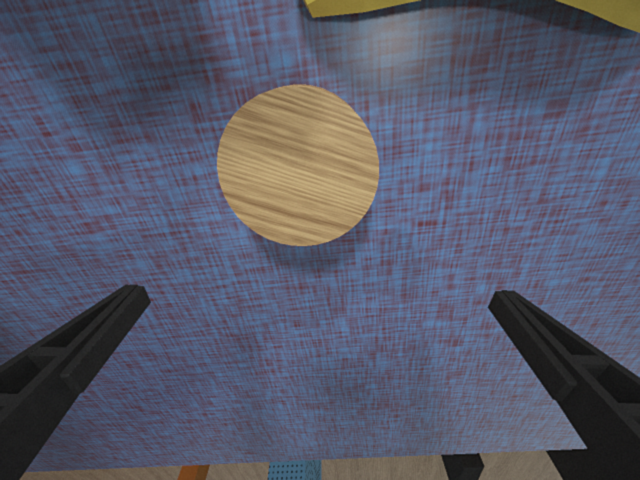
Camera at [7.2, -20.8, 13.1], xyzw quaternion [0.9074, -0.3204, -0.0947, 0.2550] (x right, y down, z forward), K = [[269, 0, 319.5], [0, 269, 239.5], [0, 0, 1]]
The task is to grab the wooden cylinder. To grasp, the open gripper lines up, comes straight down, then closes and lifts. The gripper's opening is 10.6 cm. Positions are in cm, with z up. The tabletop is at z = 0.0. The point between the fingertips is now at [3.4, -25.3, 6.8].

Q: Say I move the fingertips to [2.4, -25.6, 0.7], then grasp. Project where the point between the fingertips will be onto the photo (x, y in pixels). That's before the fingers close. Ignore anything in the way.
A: [308, 226]

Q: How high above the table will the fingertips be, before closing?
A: 0.7 cm

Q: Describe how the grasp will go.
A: A finger catches its edge, and pushes it aside.

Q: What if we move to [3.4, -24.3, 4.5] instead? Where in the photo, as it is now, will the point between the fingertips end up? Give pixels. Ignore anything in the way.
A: [302, 234]

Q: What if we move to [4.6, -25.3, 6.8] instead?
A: [349, 278]
